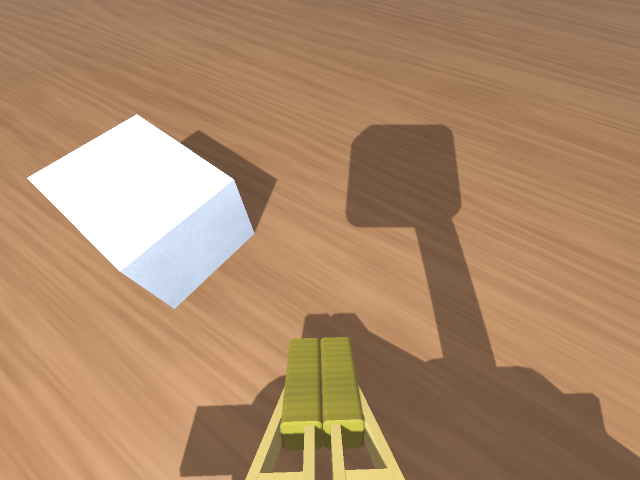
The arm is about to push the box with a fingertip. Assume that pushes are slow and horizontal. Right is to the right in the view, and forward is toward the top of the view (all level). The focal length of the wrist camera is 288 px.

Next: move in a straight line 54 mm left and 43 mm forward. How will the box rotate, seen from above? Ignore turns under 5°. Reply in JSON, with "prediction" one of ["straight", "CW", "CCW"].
{"prediction": "straight"}

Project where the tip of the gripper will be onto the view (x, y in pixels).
(195, 243)

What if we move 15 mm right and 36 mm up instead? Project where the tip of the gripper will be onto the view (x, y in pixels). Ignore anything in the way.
(379, 321)

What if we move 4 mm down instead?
(320, 349)

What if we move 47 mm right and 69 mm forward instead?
(419, 195)
